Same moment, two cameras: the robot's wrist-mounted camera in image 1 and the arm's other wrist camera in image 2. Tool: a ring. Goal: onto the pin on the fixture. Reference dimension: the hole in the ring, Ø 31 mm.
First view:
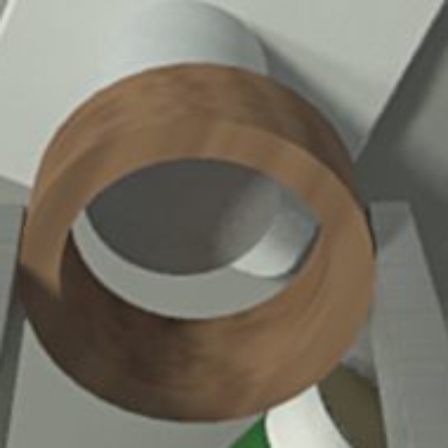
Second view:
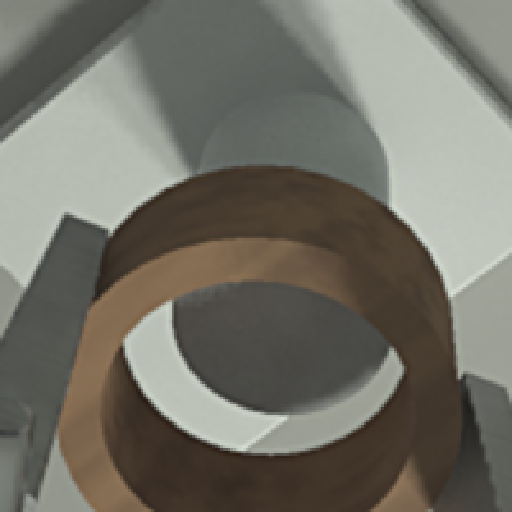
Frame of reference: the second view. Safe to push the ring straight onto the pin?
Yes. It's lined up and straight, so guide it straight on.
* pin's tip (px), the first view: (180, 191)
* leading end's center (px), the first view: (196, 211)
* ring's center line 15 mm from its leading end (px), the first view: (196, 277)
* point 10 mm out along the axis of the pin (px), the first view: (180, 232)
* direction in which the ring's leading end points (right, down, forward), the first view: [-0.01, -0.43, 0.90]
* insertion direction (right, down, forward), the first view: [-0.01, -0.43, 0.90]
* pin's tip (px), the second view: (283, 319)
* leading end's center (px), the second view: (266, 331)
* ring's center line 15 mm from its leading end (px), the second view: (257, 416)
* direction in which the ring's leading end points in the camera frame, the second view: [0.03, -0.32, 0.95]
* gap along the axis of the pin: 4.3 mm
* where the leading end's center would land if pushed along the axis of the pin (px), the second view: (268, 309)
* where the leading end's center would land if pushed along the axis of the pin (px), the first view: (196, 194)

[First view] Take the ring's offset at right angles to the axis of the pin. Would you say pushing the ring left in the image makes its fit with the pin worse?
No

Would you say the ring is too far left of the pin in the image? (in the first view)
No
